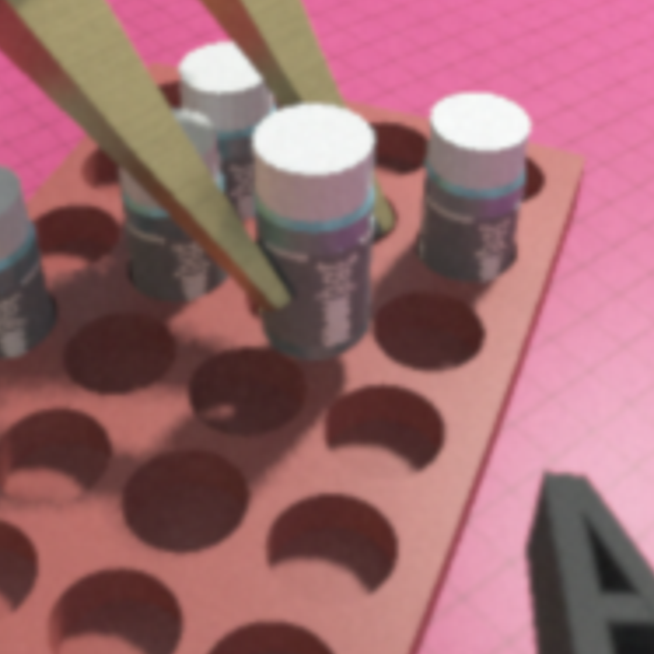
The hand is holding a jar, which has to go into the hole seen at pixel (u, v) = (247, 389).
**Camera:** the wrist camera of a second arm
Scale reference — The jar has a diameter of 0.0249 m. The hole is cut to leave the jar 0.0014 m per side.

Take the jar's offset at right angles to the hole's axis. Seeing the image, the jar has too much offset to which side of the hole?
The right

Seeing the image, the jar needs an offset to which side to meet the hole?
The left

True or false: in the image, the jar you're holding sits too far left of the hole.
False

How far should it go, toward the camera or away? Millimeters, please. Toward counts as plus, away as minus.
+11 mm

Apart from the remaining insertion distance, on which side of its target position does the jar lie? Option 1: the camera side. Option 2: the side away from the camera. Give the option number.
2

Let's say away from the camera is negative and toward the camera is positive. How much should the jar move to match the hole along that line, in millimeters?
+11 mm
